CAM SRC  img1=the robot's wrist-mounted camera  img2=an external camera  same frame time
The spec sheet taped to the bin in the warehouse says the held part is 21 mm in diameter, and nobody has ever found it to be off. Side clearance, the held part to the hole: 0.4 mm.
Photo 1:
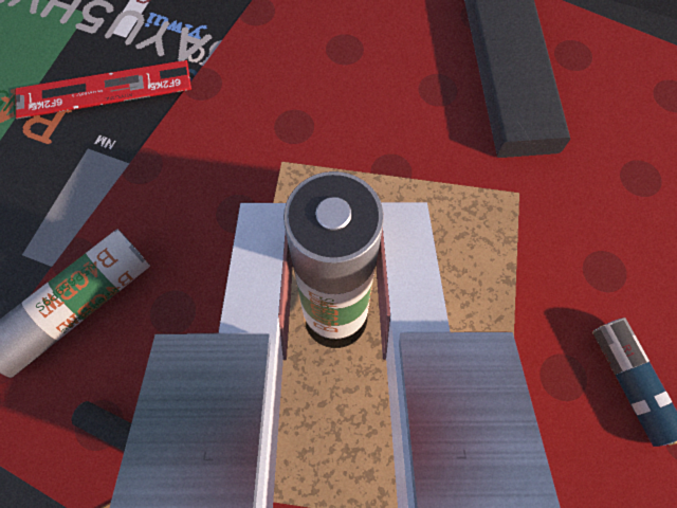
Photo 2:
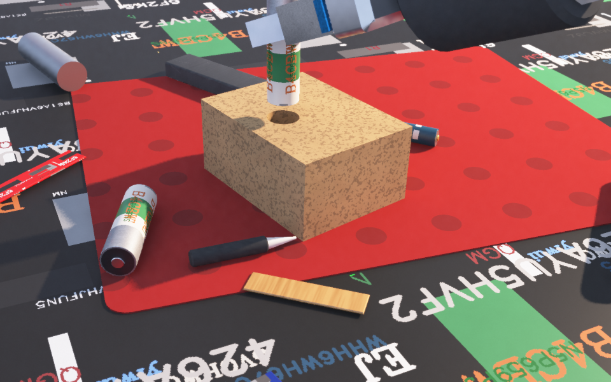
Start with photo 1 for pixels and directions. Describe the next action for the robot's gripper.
It's lined up and straight, so slide it straight in.
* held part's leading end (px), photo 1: (335, 306)
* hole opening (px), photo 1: (335, 316)
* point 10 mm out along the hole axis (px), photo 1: (335, 308)
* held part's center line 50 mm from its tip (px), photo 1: (334, 249)
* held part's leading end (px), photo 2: (283, 99)
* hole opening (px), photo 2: (283, 117)
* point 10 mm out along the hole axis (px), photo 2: (283, 103)
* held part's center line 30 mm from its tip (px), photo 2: (283, 56)
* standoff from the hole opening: 12.3 mm
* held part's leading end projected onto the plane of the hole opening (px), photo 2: (282, 117)
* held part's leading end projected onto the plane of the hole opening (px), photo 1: (335, 316)
